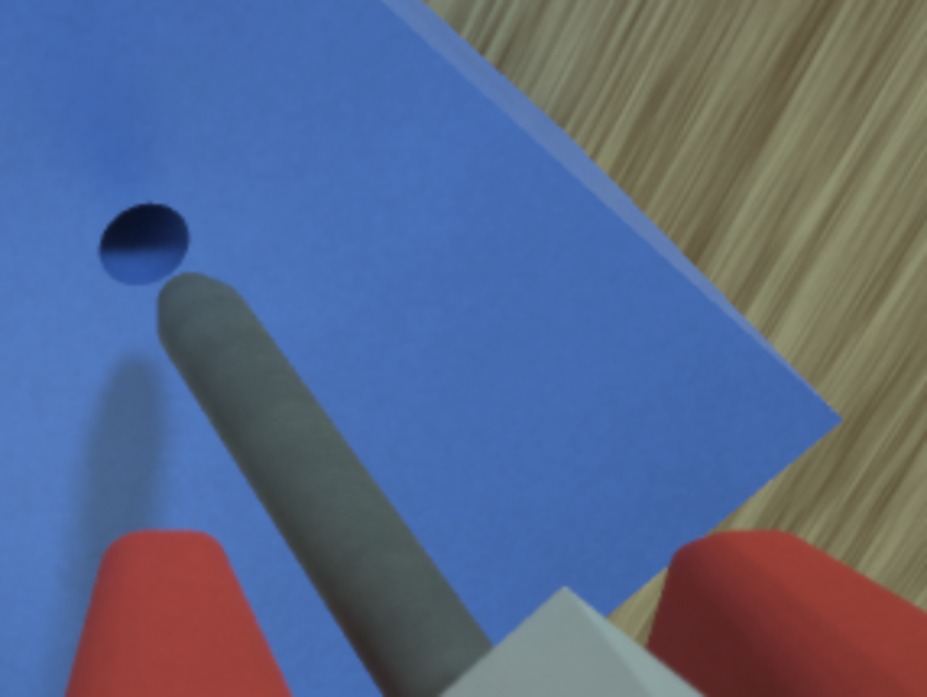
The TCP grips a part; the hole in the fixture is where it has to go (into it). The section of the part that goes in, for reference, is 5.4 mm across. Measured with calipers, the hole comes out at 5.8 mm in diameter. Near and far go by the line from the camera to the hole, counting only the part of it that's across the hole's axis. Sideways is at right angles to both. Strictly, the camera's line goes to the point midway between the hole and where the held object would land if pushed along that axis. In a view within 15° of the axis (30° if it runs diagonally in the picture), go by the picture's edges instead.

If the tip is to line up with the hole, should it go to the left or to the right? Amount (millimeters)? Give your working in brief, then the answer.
Tip at (186, 298), hole at (144, 244)
Gap along the axis ≈ 7.7 mm
Pushed straight in, it lands at (153, 241)
Its miss has a component of 9.9 px to the right
Scale that way ≈ 16.4 px/mm
Offset = 9.9 / 16.4 = 0.6 mm
Answer: left, 0.6 mm
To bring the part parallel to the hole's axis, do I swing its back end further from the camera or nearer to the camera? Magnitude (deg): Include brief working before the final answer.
Tip at (186, 298)
30 mm back along its center line: (363, 561)
If it were straight, that would be at (345, 577)
The difference has a component of 6.2 px nearer to the camera
At about 15.61 px/mm, that's 6.2 / 15.61 = 0.4 mm
Its back end leans asin(0.4 / 30) = 1° that way, so its tip points further from the camera
Answer: further, 1°
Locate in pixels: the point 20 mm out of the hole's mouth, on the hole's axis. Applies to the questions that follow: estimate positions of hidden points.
(233, 404)
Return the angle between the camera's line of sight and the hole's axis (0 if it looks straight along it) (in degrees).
31°
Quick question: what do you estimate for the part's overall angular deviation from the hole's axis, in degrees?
2°
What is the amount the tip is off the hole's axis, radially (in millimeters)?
0.6 mm
